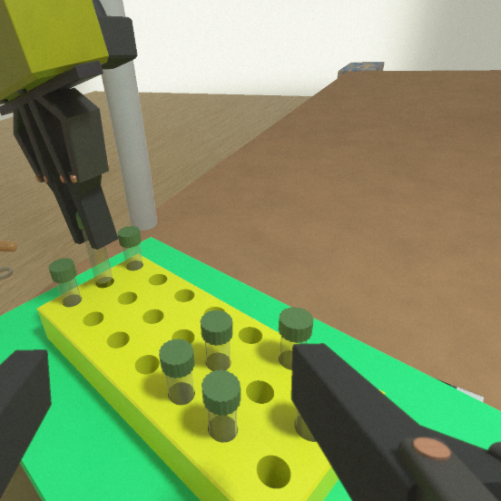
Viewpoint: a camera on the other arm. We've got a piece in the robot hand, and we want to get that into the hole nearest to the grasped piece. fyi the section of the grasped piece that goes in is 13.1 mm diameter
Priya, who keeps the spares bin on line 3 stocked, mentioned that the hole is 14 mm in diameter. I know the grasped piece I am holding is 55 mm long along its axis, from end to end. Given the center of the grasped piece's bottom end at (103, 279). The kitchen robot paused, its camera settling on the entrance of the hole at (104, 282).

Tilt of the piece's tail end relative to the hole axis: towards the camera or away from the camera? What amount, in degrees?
0 degrees
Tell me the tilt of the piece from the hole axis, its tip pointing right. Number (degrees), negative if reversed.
0
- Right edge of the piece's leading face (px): (111, 277)
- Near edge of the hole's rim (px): (106, 287)
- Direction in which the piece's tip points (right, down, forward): [0.10, 0.84, 0.54]
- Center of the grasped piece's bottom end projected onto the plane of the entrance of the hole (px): (104, 282)
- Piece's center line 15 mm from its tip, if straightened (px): (99, 262)
